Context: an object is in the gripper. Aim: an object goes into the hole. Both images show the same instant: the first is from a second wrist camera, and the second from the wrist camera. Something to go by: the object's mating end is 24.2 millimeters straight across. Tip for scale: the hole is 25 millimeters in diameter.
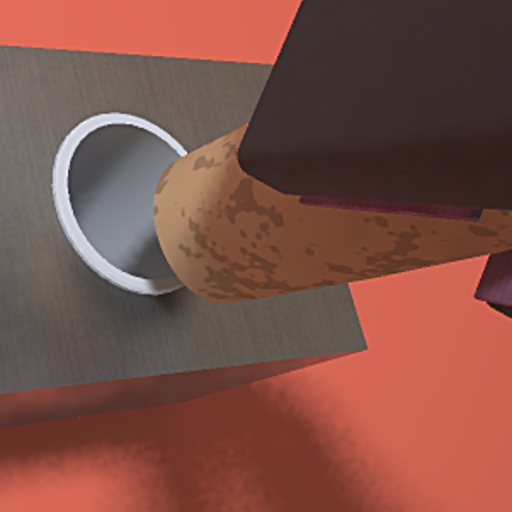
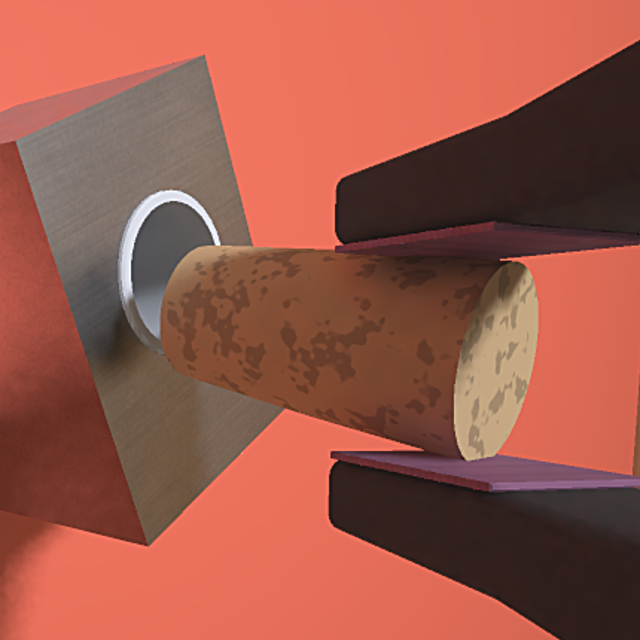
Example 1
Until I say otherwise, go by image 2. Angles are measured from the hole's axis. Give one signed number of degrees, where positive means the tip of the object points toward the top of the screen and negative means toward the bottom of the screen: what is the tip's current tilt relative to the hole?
9

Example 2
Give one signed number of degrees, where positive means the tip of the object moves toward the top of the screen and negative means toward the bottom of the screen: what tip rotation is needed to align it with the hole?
-9

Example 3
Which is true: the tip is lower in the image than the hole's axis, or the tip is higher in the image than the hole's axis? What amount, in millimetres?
6.5 mm lower

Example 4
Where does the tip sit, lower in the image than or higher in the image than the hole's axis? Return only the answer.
Lower

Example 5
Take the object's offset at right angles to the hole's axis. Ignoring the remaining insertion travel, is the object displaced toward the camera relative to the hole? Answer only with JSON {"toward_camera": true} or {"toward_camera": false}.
{"toward_camera": true}

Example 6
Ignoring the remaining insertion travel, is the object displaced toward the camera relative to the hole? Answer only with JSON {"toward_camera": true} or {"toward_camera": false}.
{"toward_camera": true}
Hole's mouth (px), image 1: [138, 199]
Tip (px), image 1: [209, 228]
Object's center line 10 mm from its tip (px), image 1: [264, 209]
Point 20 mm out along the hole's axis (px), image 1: [224, 148]
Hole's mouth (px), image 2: [177, 273]
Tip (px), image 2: [202, 311]
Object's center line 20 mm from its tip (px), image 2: [315, 331]
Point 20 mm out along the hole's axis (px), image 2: [281, 268]
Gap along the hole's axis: 9.0 mm
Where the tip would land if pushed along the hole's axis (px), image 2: [158, 311]
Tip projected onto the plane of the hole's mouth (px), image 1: [171, 247]

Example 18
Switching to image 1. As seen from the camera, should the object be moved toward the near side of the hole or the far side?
near

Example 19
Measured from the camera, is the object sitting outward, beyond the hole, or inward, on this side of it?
Outward
